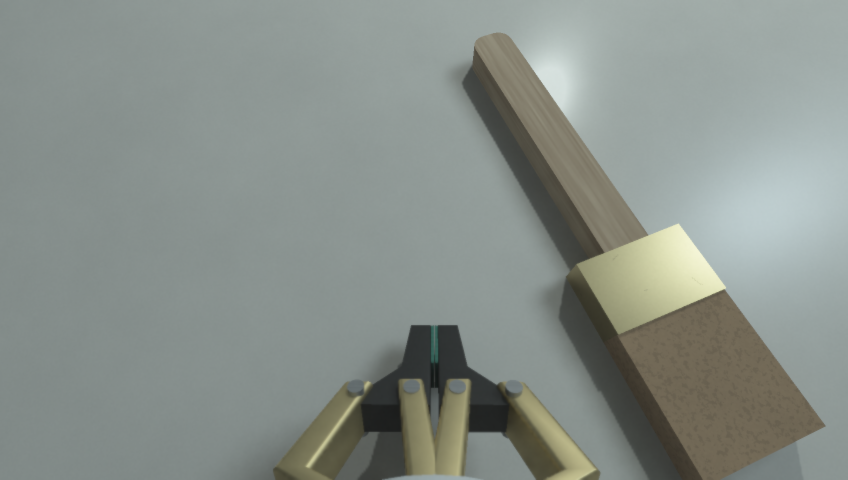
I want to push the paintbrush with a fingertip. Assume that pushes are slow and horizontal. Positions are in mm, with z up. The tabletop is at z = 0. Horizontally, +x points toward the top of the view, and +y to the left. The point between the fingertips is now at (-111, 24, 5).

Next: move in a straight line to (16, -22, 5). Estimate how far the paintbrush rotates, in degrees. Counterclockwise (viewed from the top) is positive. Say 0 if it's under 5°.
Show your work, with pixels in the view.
The push goes from (434, 337) to (530, 63).
In the view, it goes mostly up.
The center of mass is at (613, 240).
The push's line passes left of the center of mass.
Pushing up, left of the center of mass, turns it clockwise.
Answer: -14
